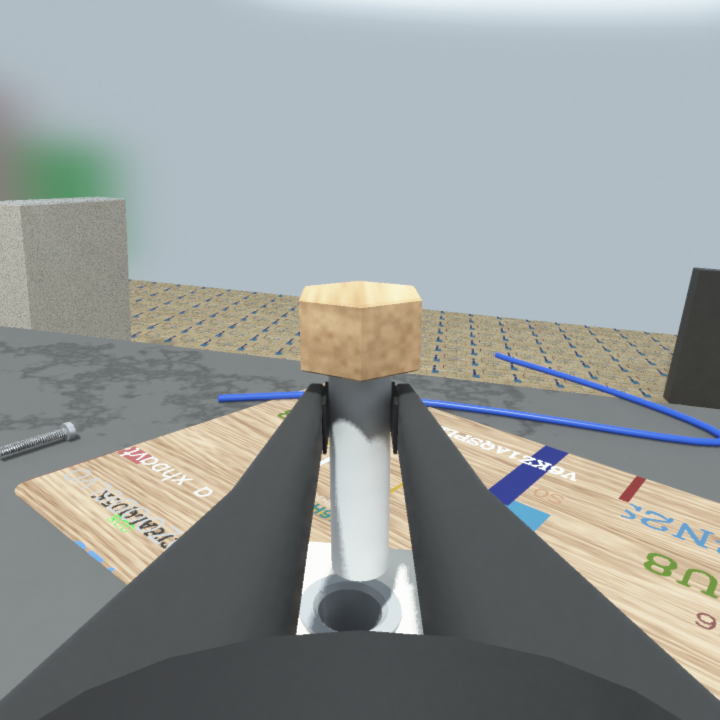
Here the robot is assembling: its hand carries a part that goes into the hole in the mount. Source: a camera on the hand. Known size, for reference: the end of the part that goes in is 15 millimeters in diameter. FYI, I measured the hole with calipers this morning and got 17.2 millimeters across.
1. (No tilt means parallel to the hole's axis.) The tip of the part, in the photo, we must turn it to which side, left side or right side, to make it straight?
left
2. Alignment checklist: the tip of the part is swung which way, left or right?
right
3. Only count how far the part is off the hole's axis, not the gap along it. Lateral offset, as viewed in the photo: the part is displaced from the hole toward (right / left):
Right
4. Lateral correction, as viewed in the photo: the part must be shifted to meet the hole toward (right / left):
Left
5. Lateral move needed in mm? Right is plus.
-1.5 mm
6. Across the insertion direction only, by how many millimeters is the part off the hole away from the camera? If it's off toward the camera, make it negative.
+1.3 mm
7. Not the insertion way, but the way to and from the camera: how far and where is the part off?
1.3 mm too far from the camera
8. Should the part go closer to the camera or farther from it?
Closer
